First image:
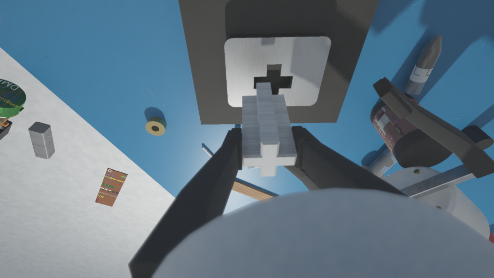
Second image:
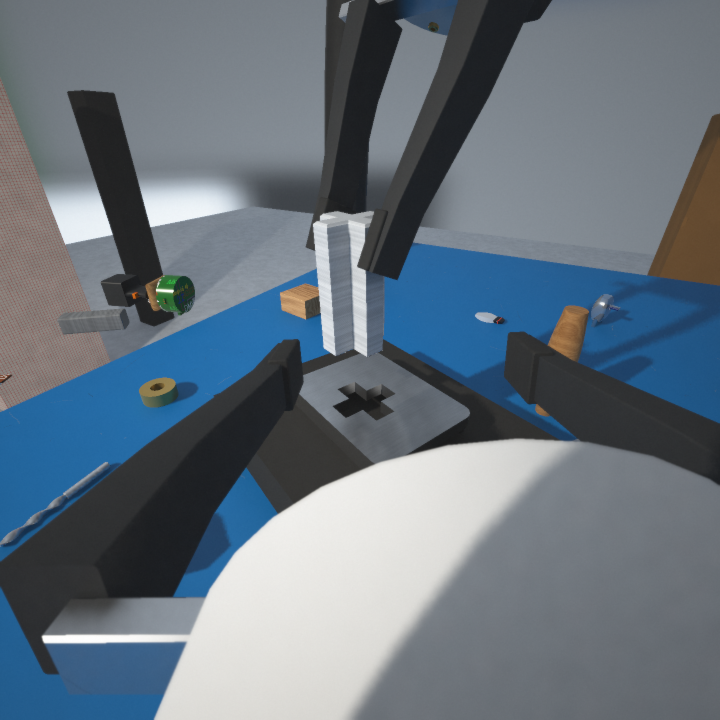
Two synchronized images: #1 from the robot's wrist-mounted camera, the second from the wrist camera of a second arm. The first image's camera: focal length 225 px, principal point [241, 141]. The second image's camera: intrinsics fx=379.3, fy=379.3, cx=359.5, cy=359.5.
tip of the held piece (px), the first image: [262, 99]
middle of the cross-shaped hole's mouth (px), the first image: [272, 82]
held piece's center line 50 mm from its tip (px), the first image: [267, 144]
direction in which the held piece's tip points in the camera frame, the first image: [0.01, -0.72, 0.70]
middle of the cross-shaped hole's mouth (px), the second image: [364, 399]
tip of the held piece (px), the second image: [354, 343]
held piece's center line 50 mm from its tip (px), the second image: [351, 250]
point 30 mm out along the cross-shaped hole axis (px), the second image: [365, 353]
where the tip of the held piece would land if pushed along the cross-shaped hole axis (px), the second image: [354, 389]
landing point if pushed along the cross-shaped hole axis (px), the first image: [260, 81]
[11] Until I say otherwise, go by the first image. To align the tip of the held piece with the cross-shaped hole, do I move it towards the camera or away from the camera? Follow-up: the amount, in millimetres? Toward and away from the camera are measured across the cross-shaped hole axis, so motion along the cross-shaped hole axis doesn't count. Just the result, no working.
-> away, 4.0 mm
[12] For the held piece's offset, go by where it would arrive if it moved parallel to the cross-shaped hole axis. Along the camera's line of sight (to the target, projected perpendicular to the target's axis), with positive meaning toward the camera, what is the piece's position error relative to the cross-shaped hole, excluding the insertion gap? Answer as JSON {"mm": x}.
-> {"mm": 4.0}
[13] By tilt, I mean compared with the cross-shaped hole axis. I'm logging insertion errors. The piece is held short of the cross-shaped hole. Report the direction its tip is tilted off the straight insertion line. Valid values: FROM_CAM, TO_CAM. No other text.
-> TO_CAM
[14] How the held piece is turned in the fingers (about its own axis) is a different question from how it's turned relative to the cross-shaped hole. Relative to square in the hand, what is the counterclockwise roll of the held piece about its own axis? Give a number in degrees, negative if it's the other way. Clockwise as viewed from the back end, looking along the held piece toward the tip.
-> 0
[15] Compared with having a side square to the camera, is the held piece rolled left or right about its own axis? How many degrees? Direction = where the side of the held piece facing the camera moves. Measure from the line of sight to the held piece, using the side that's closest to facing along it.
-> right, 6°
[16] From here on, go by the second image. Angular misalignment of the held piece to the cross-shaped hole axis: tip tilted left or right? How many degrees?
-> right, 2°
